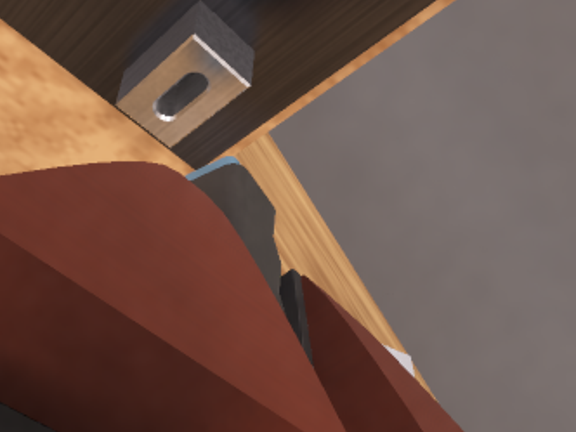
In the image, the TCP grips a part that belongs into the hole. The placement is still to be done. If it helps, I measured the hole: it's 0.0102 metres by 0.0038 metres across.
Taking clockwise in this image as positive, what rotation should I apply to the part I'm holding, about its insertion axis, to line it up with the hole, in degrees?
-15.5°
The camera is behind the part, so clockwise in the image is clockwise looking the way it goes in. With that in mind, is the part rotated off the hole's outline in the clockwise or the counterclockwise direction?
It's rotated off in the clockwise direction.
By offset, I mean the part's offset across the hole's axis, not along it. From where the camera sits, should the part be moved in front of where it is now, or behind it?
in front
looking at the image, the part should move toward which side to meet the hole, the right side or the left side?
the left side
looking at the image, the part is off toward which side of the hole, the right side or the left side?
the right side
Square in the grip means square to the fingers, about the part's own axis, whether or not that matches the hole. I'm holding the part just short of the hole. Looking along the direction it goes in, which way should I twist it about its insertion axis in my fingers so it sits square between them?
Counterclockwise
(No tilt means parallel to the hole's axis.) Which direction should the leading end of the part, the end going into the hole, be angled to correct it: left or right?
right
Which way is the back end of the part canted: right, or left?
It's canted right.
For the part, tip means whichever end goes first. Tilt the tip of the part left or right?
Right
